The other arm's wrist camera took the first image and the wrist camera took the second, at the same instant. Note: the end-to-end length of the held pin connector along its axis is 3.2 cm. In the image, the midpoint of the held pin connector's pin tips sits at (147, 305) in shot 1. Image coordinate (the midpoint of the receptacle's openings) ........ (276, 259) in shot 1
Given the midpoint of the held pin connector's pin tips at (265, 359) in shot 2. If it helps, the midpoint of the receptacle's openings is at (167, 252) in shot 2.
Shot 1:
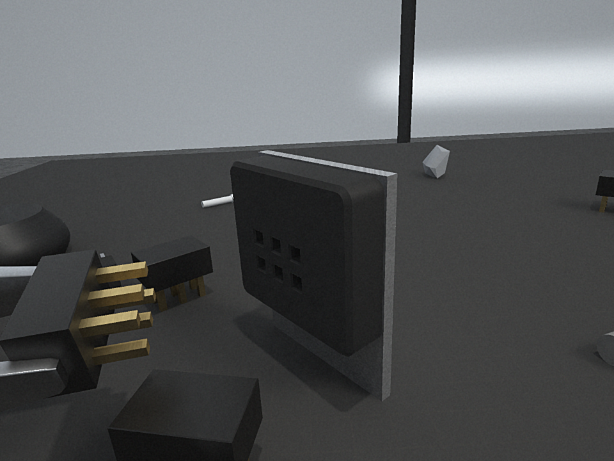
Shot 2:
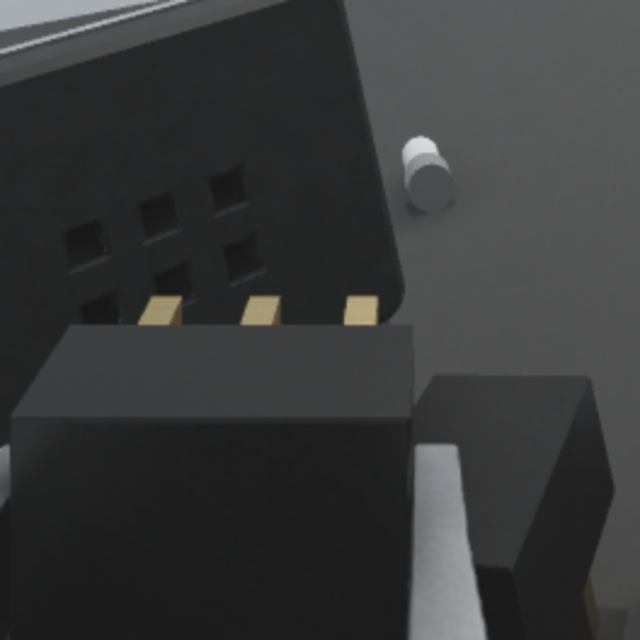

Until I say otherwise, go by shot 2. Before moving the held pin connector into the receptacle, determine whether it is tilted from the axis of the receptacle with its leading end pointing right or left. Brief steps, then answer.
Leading end at (265, 359)
30 mm back along its center line: (214, 536)
If it were straight, that would be at (360, 473)
The difference has a component of 137.8 px left
At about 10.26 px/mm, that's 137.8 / 10.26 = 13.4 mm
Its back end leans asin(13.4 / 30) = 27° that way, so its leading end points right
So: Right
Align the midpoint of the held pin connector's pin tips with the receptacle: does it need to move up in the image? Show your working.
Leading end at (265, 359), receptacle at (167, 252)
Gap along the axis ≈ 51.9 mm
Pushed straight in, it lands at (167, 244)
Its miss has a component of 7.6 px up in the image
Scale that way ≈ 6.32 px/mm
Offset = 7.6 / 6.32 = 1.2 mm
So: No
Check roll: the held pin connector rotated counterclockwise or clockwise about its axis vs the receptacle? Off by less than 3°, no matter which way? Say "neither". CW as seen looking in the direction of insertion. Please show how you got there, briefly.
Across its leading end, its midline runs from (152, 359) to (377, 359)
Matched to the receptacle, that would run from (155, 383) to (374, 336)
So it's rolled about 12° clockwise
So: Clockwise
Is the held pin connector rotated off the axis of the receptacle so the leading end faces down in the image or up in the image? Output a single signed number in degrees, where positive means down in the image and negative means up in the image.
-8
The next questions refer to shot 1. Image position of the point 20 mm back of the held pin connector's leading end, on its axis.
(80, 316)
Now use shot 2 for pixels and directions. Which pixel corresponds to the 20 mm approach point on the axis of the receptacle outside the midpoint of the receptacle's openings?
(198, 289)
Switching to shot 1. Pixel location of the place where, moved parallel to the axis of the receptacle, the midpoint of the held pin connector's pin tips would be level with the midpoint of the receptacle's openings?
(276, 257)
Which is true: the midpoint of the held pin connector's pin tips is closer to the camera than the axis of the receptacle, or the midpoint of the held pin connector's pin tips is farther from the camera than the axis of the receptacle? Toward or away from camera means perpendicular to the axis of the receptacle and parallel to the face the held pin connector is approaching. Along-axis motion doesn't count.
Closer
